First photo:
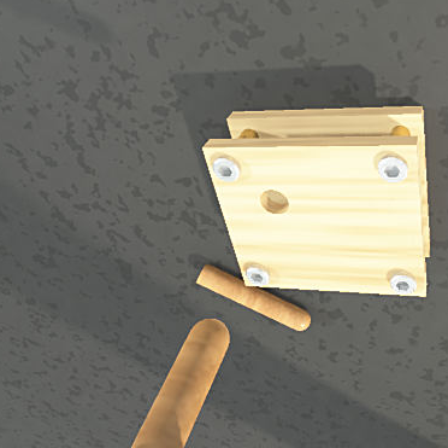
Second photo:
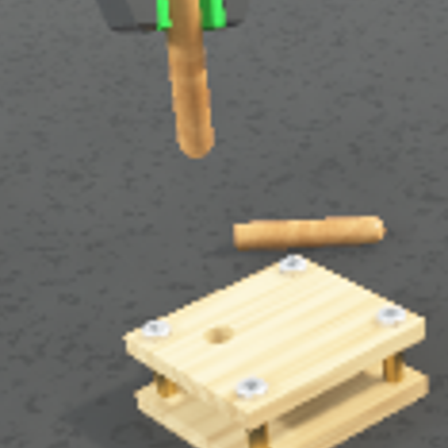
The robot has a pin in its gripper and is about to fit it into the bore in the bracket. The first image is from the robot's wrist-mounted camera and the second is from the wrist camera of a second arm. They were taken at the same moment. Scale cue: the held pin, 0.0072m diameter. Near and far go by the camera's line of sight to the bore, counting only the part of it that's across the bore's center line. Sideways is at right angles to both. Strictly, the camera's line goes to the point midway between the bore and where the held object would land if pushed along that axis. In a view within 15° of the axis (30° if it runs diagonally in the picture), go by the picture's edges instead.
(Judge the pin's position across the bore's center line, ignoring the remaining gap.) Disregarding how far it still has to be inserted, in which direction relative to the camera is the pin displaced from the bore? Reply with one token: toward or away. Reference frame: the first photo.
toward

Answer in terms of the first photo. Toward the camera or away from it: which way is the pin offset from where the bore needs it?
Toward

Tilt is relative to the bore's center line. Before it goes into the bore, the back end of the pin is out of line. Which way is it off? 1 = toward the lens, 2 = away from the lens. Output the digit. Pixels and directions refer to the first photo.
2

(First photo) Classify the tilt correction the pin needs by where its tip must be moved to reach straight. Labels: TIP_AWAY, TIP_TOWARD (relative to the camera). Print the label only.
TIP_AWAY

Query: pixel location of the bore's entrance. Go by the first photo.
(274,202)

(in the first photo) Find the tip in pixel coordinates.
(217,321)

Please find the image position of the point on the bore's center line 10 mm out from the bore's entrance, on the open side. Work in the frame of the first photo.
(261,227)

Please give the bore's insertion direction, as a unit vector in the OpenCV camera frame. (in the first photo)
[0.20, -0.54, 0.82]

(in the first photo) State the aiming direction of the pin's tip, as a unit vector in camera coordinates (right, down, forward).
[0.25, -0.68, 0.69]

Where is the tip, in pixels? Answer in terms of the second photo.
(197,154)

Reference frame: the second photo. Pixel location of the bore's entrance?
(218,334)

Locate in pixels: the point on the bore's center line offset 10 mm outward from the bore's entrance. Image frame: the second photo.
(213,295)

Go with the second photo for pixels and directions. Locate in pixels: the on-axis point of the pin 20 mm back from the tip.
(187,68)

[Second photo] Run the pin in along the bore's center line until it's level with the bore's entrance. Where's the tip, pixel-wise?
(221,324)

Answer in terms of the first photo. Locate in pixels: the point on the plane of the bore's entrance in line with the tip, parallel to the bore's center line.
(284,192)
